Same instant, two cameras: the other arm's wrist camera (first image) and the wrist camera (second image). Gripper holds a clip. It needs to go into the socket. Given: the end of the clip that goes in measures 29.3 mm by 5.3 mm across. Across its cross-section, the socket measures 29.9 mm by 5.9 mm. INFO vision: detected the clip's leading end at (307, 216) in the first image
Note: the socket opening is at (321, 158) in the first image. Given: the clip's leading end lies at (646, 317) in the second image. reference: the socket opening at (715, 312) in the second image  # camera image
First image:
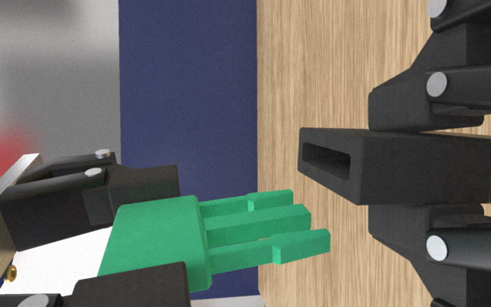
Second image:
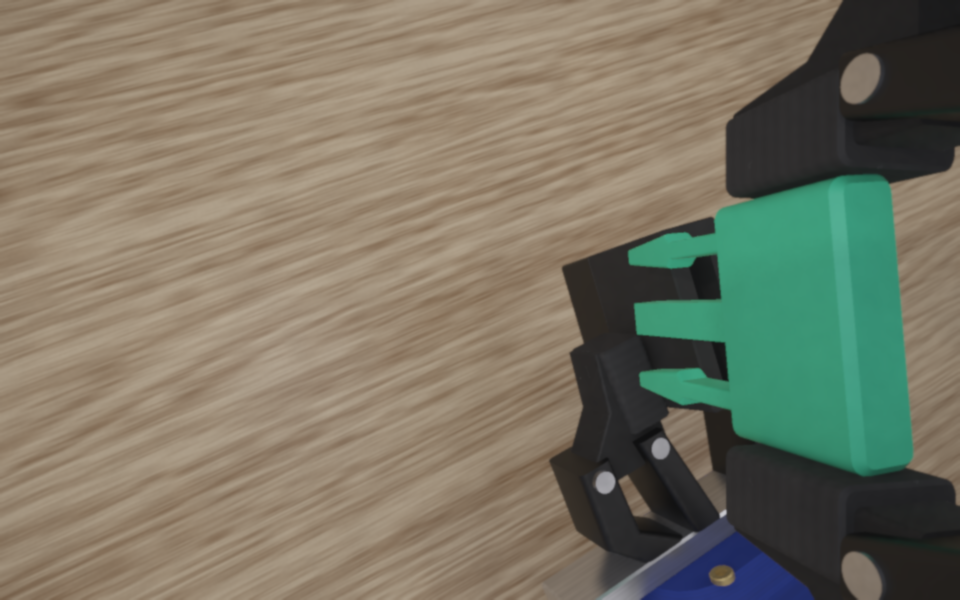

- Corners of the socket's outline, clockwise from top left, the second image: (682, 245), (705, 238), (747, 378), (724, 387)
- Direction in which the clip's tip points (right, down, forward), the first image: [0.97, -0.12, 0.19]
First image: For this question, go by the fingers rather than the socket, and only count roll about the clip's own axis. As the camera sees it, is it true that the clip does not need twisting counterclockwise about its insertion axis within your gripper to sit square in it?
Yes
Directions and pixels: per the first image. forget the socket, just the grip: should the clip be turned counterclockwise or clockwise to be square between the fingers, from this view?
clockwise
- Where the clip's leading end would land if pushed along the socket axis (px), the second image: (642, 318)
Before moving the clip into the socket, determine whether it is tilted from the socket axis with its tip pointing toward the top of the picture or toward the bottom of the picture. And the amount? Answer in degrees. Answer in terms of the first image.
Up, 8 deg
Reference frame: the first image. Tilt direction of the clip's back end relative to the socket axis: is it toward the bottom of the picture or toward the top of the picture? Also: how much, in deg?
Down, 8 deg
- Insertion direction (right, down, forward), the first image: [0.99, 0.01, 0.15]
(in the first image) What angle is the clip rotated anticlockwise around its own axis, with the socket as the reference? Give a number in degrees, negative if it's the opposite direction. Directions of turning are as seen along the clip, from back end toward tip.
-10
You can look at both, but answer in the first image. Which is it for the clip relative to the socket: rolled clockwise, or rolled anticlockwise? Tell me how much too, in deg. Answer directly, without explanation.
Clockwise, 10 deg
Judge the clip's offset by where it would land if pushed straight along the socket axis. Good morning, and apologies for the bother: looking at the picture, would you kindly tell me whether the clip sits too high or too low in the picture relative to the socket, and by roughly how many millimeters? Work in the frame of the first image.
Too low, by 15.4 mm
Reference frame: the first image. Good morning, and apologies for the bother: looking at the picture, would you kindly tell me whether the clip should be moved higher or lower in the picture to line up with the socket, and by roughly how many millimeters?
Higher, by 15.4 mm
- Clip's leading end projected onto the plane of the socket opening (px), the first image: (312, 216)
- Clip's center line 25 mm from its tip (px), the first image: (217, 231)
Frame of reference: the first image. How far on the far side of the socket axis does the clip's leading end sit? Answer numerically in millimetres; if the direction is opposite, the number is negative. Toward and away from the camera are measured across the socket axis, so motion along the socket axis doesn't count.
+7.6
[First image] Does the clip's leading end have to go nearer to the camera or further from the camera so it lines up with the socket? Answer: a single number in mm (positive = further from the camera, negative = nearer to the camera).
-7.6
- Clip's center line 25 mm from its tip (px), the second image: (728, 320)
